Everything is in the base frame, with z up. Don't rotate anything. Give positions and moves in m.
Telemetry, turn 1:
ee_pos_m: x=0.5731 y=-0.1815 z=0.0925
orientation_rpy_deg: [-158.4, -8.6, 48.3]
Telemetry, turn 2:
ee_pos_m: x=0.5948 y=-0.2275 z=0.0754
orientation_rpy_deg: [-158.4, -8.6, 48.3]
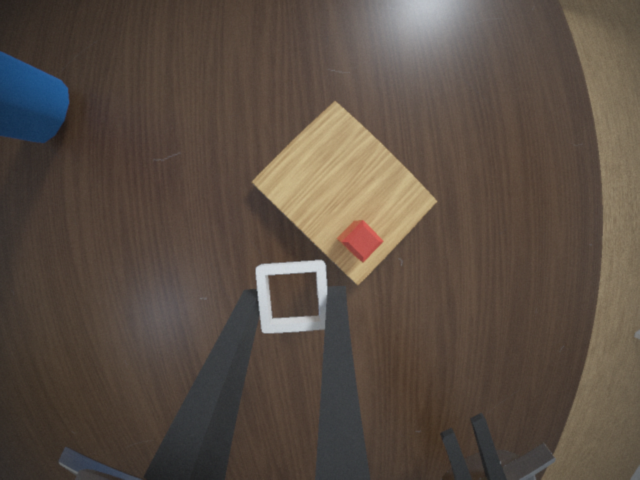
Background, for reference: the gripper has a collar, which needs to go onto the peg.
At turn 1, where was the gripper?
x=0.5731 y=-0.1815 z=0.0925
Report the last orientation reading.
[-158.4, -8.6, 48.3]
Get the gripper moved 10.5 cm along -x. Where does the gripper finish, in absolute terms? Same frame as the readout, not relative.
x=0.4898 y=-0.2275 z=0.0754
